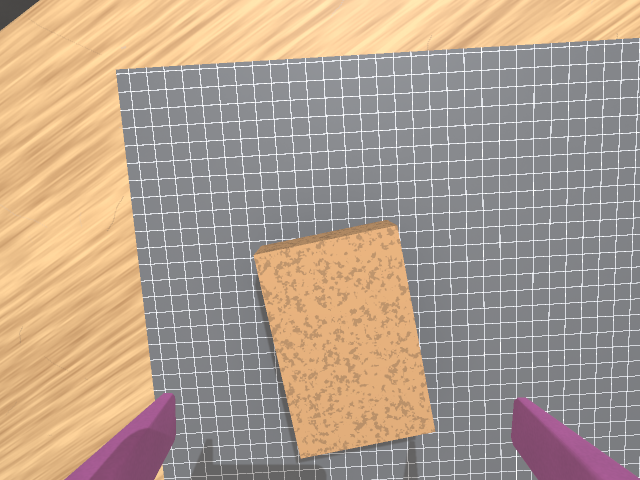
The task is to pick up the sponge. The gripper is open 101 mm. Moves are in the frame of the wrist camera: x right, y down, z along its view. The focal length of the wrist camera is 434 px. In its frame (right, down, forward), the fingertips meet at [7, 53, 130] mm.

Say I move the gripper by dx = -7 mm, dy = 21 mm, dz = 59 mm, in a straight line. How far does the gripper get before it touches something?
All the way

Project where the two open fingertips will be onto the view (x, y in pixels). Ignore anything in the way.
[205, 409] and [437, 412]
